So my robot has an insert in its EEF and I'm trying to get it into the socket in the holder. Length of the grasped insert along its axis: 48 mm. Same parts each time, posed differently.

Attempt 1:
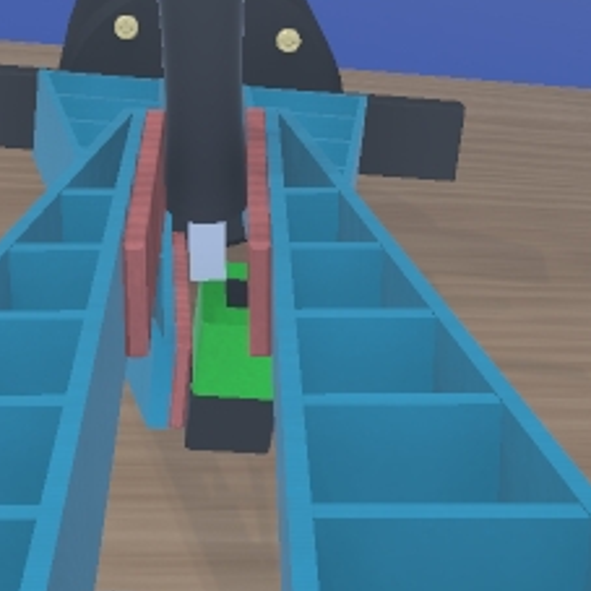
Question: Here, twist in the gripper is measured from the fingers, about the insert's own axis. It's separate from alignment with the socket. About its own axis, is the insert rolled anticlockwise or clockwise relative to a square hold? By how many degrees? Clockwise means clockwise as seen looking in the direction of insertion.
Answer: Anticlockwise, 1 deg
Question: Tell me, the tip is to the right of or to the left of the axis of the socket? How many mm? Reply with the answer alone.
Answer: Left, 5 mm
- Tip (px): (208, 268)
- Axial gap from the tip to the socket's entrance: 2 mm

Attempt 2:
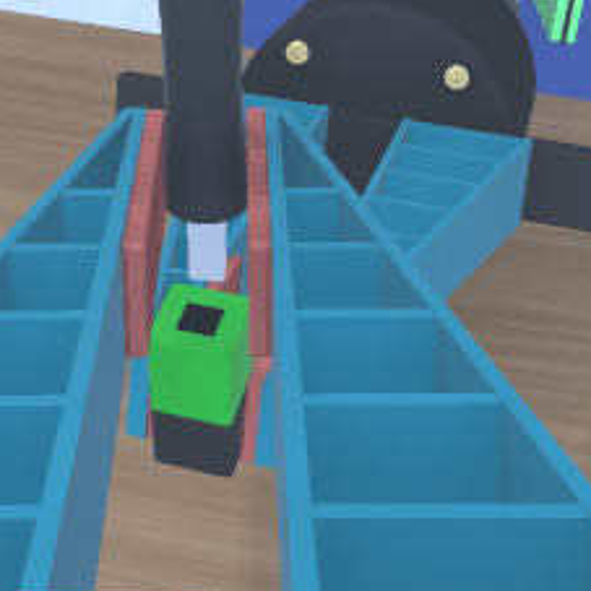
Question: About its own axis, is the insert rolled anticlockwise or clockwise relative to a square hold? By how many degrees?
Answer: Clockwise, 2 deg
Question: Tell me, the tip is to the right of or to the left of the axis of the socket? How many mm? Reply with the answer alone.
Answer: Right, 1 mm
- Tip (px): (208, 268)
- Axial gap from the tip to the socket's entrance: 9 mm

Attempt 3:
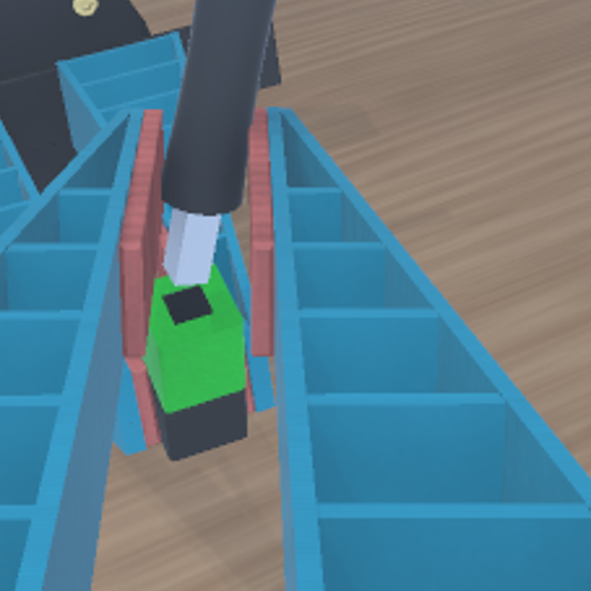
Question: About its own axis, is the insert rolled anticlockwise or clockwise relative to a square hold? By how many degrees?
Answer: Anticlockwise, 22 deg
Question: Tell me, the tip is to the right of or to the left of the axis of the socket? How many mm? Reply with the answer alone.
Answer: 0 mm
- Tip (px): (185, 275)
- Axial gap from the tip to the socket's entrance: 5 mm

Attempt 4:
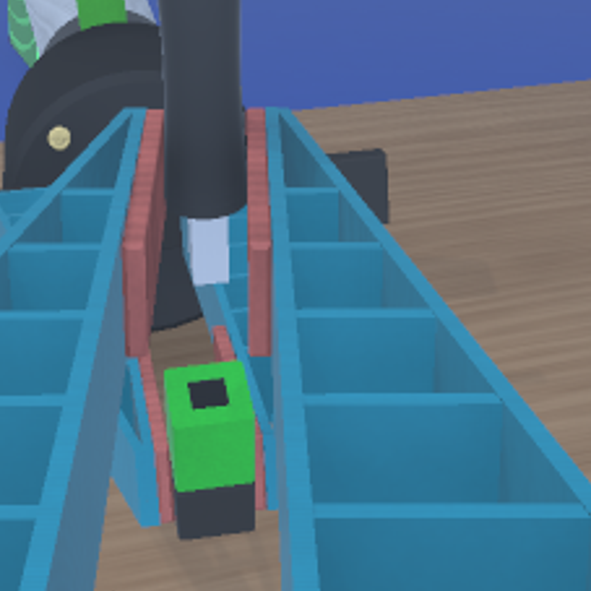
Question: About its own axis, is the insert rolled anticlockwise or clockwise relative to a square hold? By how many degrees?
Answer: Anticlockwise, 8 deg
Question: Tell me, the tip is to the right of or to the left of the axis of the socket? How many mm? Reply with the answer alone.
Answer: Right, 1 mm
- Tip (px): (209, 273)
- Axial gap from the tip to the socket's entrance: 27 mm

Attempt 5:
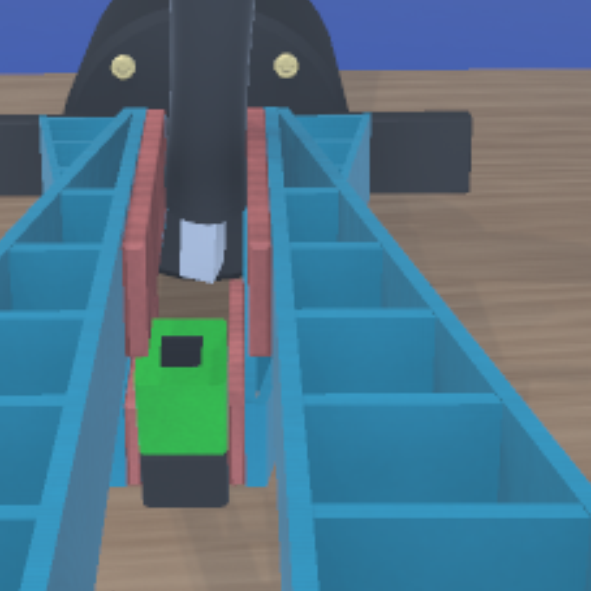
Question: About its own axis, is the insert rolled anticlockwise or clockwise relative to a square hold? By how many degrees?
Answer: Clockwise, 17 deg
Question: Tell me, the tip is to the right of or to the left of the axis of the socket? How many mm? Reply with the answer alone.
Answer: Right, 3 mm
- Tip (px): (201, 268)
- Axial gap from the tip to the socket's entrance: 8 mm
